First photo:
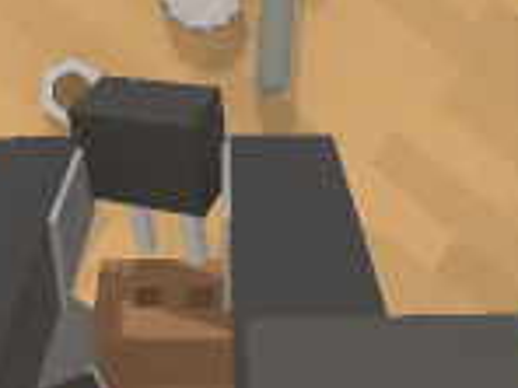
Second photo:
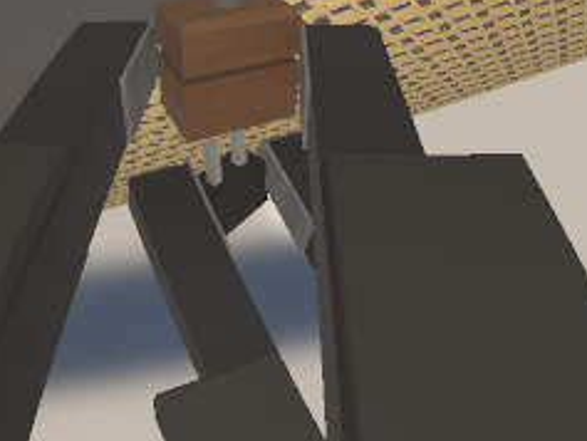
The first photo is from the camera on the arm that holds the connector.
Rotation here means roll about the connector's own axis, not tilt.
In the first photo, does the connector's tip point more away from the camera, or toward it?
away

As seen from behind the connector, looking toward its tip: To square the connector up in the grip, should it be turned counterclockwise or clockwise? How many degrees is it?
counterclockwise, 22°
